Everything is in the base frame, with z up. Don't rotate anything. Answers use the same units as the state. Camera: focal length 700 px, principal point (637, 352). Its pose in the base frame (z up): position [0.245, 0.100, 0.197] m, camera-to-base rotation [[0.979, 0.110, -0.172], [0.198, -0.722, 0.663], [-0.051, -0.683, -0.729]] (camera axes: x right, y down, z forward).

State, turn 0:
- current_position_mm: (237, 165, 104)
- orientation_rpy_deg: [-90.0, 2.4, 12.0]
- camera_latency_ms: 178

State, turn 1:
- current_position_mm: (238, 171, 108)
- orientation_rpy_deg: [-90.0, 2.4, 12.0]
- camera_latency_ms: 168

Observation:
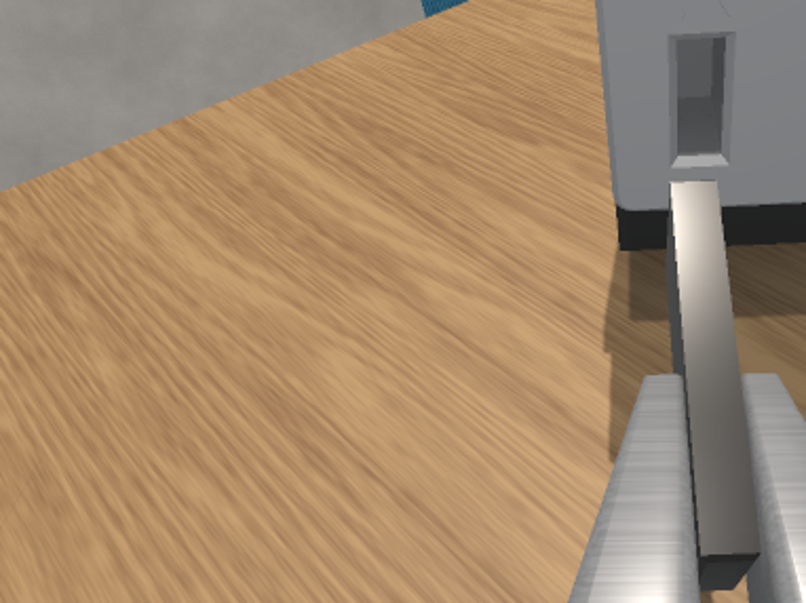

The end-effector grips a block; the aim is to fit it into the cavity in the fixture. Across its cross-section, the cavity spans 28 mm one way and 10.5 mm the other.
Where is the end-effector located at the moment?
(238, 171, 108)

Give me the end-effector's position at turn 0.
(237, 165, 104)

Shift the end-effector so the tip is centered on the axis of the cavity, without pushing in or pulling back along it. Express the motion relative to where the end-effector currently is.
(5, 1, 1)
